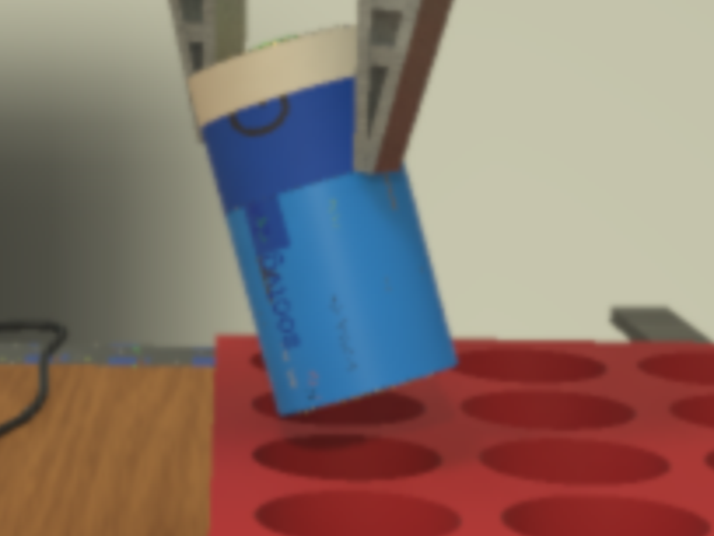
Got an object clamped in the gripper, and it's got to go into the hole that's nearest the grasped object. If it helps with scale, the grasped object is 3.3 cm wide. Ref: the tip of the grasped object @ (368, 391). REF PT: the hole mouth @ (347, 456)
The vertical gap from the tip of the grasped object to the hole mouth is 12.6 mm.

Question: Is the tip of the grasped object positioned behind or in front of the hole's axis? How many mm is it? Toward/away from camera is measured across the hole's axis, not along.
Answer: Hard to tell from this view: probably between 5 mm in front and 7 mm behind. I'd look again from closer, or from another side.
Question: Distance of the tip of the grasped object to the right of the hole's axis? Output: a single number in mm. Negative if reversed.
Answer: +3
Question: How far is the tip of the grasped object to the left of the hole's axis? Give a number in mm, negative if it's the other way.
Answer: -3
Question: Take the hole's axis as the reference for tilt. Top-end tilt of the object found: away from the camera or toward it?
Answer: The top end is tilted 10.8° away from the camera.
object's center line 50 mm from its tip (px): (294, 114)
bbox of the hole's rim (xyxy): [253, 434, 442, 480]
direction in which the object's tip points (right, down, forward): [0.28, 0.95, 0.16]
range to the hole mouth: 46.2 cm
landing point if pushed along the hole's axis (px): (365, 460)
